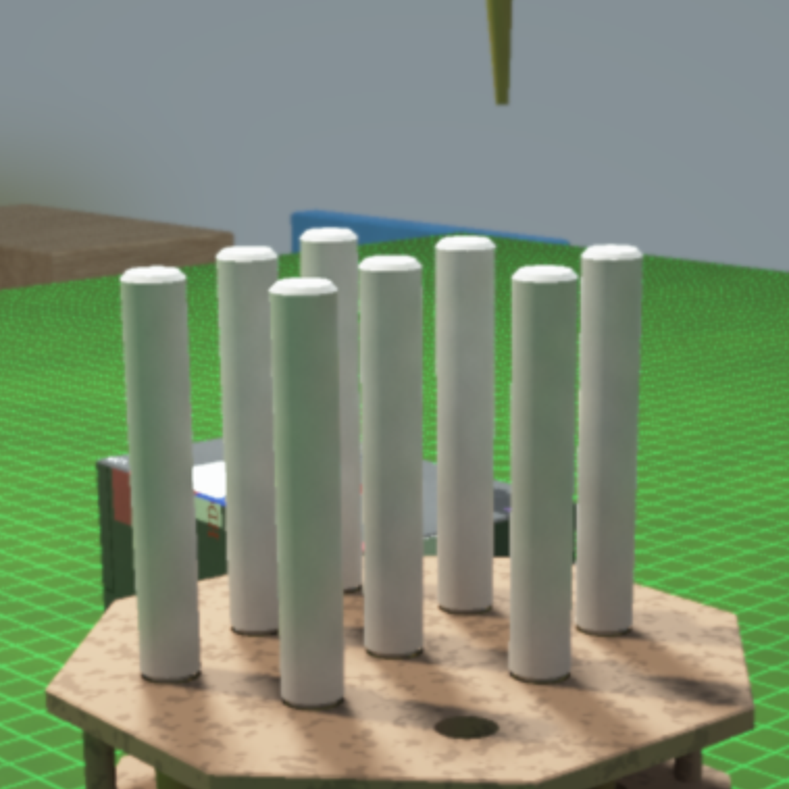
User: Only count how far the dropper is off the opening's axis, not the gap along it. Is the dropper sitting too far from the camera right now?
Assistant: No
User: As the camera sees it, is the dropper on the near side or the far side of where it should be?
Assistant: the near side
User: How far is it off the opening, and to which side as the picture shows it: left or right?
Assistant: 4.6 mm to the right
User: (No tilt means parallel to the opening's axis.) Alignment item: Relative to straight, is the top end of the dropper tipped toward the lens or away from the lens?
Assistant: The top end is tipped 4° away from the lens.
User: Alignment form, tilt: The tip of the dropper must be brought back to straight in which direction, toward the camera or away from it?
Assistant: The tip must be brought back 4° away from the camera.
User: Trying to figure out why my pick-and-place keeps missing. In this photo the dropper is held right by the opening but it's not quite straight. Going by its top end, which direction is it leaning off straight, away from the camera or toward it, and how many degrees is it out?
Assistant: Away from the camera, 4°
